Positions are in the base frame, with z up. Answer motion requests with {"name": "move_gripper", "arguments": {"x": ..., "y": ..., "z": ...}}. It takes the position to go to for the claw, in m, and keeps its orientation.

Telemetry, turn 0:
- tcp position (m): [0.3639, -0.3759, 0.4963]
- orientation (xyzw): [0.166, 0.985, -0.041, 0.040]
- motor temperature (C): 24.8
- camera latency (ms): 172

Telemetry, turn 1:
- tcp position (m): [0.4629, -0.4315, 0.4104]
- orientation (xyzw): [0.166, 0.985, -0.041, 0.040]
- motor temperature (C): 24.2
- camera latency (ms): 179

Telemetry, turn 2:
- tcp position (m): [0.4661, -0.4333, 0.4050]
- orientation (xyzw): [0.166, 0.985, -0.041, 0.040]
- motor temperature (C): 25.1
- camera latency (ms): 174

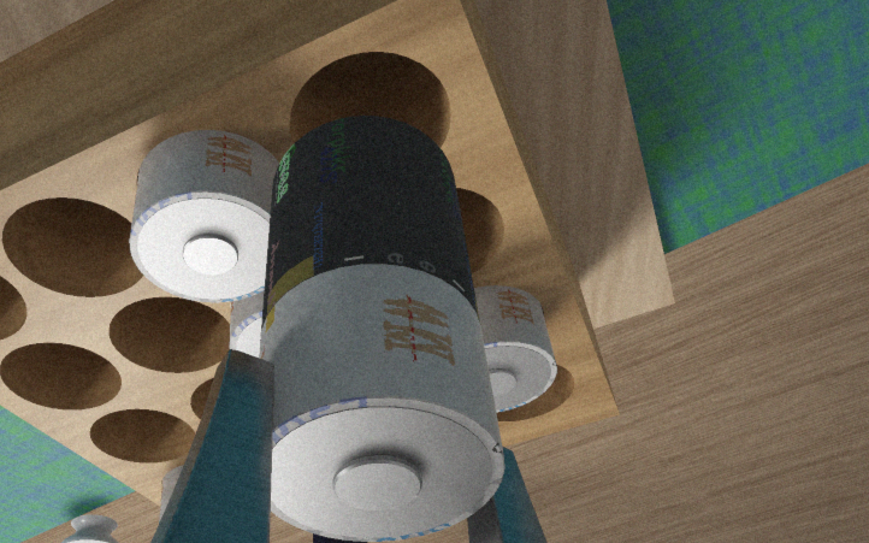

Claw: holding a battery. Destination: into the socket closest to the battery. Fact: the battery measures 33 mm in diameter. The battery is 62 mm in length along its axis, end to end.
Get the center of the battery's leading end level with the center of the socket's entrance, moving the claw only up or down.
{"name": "move_gripper", "arguments": {"x": 0.4661, "y": -0.4333, "z": 0.3770}}
